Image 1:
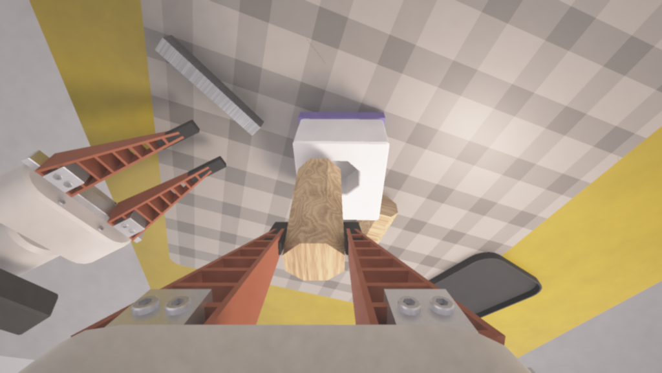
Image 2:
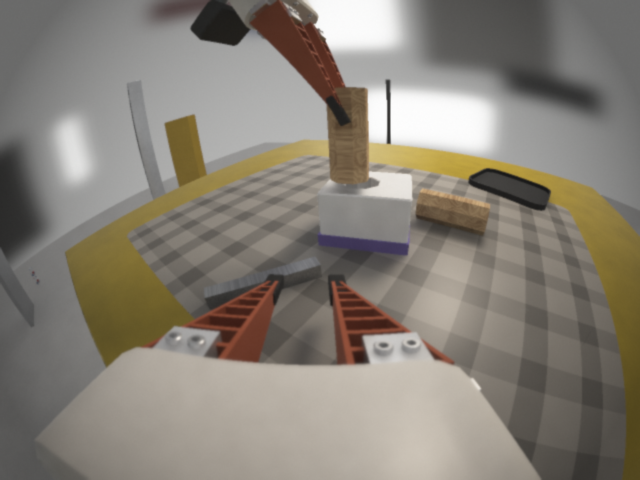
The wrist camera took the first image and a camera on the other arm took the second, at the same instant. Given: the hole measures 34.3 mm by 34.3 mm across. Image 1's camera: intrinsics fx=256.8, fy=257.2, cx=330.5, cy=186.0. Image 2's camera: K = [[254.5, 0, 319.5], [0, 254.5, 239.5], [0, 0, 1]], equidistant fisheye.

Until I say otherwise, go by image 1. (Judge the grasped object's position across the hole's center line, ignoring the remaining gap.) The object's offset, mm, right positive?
-15.6 mm
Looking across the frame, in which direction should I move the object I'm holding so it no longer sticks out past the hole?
To the right.
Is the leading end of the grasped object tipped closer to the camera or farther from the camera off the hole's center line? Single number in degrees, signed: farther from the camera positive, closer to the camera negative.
0
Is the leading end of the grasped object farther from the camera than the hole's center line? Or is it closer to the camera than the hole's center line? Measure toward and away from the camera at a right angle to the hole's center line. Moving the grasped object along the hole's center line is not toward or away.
Closer
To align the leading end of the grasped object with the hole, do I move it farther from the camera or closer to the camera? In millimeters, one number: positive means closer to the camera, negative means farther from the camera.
-6.5
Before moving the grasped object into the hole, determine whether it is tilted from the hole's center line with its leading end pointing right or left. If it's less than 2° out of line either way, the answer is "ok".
Left
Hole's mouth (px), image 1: (338, 178)
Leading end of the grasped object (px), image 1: (319, 176)
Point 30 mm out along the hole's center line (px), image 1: (337, 202)
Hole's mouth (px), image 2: (361, 182)
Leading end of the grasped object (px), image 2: (349, 178)
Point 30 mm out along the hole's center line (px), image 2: (360, 151)
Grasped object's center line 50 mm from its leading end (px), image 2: (348, 123)
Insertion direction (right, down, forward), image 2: [0.07, 0.85, 0.52]
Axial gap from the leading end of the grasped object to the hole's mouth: 7.7 mm
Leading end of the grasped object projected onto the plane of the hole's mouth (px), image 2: (350, 186)
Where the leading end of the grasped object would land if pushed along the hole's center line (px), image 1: (320, 170)
